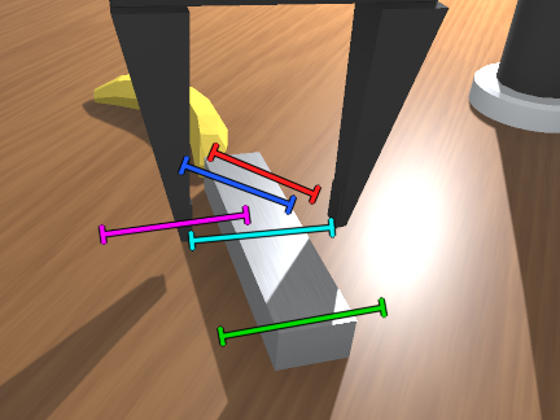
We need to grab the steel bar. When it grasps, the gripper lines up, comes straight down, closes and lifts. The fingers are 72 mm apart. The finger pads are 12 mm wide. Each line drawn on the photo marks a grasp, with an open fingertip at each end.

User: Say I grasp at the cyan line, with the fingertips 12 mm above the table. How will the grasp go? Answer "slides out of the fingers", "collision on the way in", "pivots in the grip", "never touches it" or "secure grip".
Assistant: secure grip
